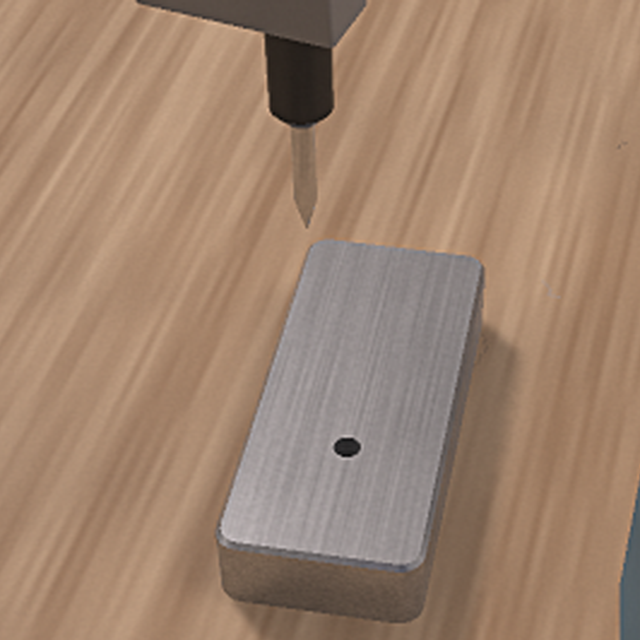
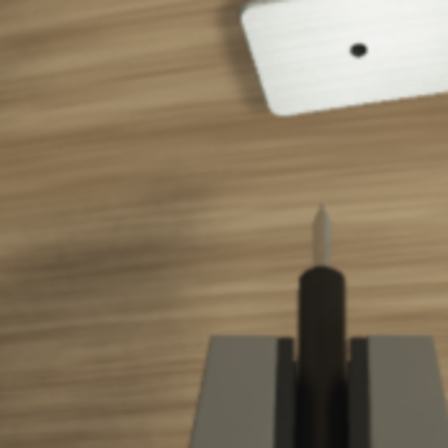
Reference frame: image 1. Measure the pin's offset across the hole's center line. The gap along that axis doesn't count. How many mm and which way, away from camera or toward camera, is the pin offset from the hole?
5.8 mm toward the camera.

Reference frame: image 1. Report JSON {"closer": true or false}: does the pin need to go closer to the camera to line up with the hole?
{"closer": false}

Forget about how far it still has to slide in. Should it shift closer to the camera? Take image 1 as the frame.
No

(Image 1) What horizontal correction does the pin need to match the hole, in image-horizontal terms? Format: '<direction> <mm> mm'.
right 4.1 mm

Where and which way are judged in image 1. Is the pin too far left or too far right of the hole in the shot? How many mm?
Left, 4.1 mm
